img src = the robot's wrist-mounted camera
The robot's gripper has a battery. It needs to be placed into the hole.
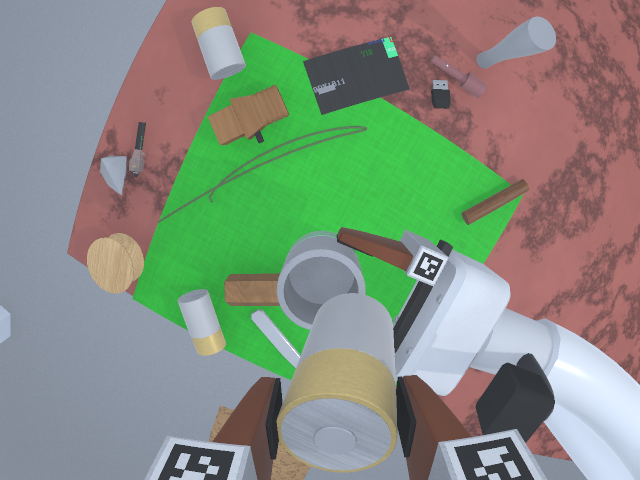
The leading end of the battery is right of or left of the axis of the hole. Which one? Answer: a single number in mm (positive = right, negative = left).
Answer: +13.4

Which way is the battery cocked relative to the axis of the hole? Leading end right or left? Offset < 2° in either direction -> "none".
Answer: Right

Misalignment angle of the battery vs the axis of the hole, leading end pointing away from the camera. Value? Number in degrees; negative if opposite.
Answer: -1.2

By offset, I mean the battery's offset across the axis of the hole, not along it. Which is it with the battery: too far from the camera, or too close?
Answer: Too far from the camera, 6.7 mm.

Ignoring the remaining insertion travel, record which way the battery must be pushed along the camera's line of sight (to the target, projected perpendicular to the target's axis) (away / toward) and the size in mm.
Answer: Toward, 6.7 mm

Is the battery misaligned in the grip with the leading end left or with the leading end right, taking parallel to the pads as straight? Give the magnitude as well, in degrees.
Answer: Right, 8.0°

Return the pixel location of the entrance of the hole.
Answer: [321, 292]

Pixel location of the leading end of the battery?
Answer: [353, 328]

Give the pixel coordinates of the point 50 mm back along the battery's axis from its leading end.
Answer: [339, 411]

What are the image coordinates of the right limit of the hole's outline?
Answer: [358, 290]

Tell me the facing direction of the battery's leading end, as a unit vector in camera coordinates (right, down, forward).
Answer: [0.15, -0.26, 0.95]

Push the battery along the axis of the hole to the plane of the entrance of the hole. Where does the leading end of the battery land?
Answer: [349, 303]
